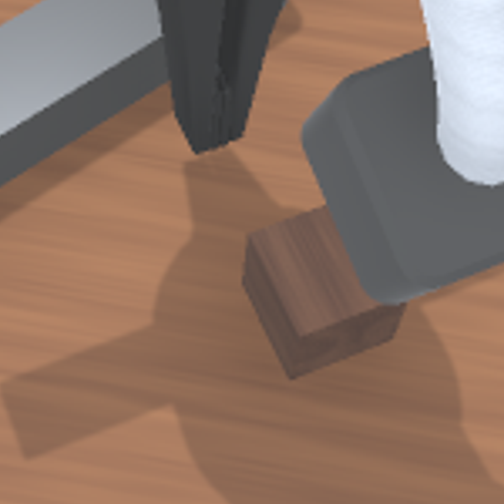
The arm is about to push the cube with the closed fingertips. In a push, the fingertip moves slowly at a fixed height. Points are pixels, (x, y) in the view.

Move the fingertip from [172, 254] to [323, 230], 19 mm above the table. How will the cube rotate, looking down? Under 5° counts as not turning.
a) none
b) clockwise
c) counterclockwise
b
